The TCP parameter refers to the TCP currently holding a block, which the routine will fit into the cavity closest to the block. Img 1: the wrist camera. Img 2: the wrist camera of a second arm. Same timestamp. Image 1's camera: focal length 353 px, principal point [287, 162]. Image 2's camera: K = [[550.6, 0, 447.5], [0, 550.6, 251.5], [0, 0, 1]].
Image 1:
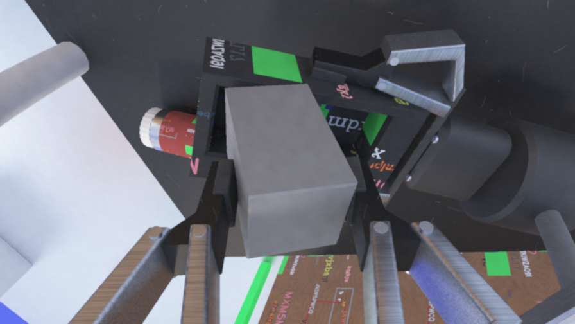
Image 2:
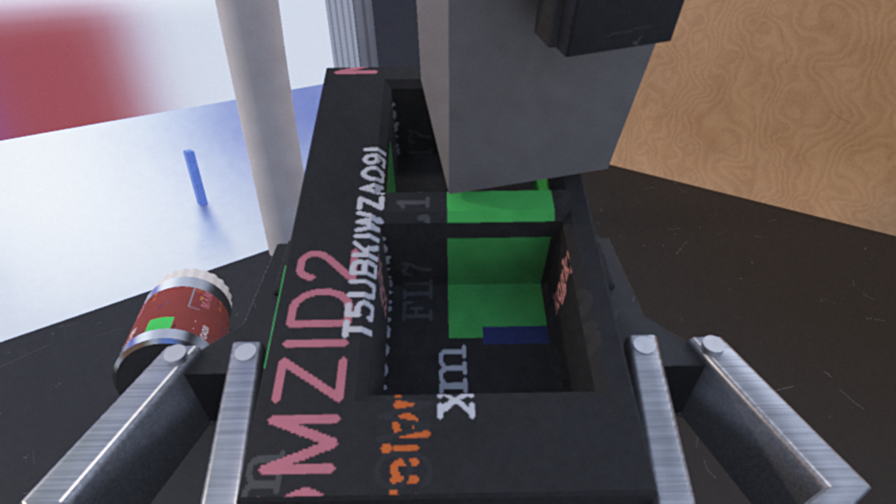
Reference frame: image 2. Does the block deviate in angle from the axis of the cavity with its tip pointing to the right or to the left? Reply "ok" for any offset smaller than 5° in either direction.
ok
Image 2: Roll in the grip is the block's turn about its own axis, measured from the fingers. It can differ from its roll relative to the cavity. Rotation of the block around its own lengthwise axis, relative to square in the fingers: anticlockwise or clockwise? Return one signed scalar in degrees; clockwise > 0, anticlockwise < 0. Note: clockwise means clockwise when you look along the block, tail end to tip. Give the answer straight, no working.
7
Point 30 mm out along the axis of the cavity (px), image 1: [257, 167]
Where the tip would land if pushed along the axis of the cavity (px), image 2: [507, 136]
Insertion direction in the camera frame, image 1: [-0.11, -0.68, 0.72]
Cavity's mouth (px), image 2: [466, 129]
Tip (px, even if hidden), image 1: [264, 118]
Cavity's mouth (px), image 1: [254, 129]
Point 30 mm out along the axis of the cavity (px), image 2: [469, 26]
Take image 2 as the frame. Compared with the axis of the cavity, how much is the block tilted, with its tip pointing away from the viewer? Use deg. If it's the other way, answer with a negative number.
8
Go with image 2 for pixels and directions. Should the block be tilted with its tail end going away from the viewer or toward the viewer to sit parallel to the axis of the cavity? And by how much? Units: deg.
Away, 8°
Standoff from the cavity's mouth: 4.1 mm
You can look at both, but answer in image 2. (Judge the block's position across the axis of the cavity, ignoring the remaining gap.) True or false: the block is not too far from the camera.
True
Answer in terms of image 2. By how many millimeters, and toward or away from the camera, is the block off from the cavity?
2.0 mm toward the camera.
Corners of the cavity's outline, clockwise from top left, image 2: [390, 83], [536, 81], [557, 184], [382, 187]
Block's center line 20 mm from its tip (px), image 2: [516, 63]
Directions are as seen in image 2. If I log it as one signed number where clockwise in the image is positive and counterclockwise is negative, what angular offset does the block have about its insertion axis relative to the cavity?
-10°
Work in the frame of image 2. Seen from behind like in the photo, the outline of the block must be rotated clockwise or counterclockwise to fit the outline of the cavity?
clockwise
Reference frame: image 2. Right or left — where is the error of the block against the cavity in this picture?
Right
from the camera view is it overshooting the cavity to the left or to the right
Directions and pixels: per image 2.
to the right
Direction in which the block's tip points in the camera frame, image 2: [0.00, 0.51, 0.86]
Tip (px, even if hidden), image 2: [508, 124]
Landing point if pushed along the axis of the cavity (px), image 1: [264, 113]
